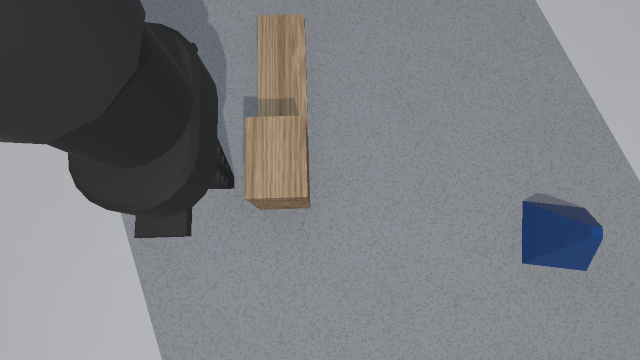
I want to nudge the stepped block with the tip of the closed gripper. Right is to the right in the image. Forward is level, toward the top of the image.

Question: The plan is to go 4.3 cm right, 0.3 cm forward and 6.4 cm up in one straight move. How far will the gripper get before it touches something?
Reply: About 3.0 cm
